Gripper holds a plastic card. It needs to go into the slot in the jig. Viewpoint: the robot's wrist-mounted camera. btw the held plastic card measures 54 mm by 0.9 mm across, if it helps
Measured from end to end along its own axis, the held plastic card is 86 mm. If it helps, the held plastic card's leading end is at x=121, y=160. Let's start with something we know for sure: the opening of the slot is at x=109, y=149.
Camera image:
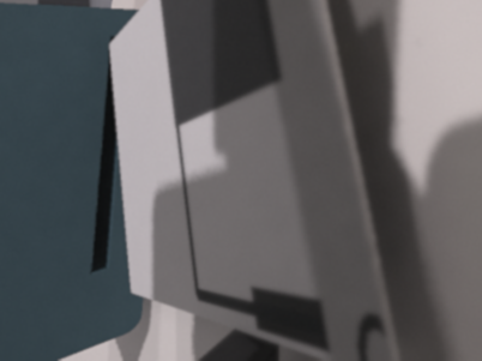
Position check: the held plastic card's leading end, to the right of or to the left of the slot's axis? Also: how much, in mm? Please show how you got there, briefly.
Leading end at x=121, y=160, slot at x=109, y=149
Gap along the axis ≈ 14.9 mm
Pushed straight in, it lands at x=110, y=150
Its miss has a component of 1.8 px right
Scale that way ≈ 5.06 px/mm
Offset = 1.8 / 5.06 = 0.4 mm
=> right, 0.4 mm

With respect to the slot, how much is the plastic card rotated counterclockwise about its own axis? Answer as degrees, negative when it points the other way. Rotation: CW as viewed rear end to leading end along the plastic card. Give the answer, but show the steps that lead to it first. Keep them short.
Across its leading end, its midline runs from x=112, y=49 to x=132, y=284
Matched to the slot, that would run from x=124, y=49 to x=118, y=289
So it's rolled about 5° counterclockwise
=> 5

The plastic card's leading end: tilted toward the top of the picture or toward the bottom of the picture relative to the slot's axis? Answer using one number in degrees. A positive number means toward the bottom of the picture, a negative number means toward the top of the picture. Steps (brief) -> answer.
Leading end at x=121, y=160
50 mm back along its center line: x=204, y=127
If it were straight, that would be at x=186, y=218
The difference has a component of 87.1 px toward the top of the picture
At about 7.12 px/mm, that's 87.1 / 7.12 = 12.2 mm
Its rear end leans asin(12.2 / 50) = 14° that way, so its leading end points toward the bottom of the picture
=> 14

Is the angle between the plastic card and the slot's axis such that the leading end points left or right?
left

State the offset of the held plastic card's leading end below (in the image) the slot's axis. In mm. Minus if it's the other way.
0.1

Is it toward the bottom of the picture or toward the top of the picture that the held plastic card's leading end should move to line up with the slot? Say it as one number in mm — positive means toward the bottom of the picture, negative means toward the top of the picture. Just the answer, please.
-0.1

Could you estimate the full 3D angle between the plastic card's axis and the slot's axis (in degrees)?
14°
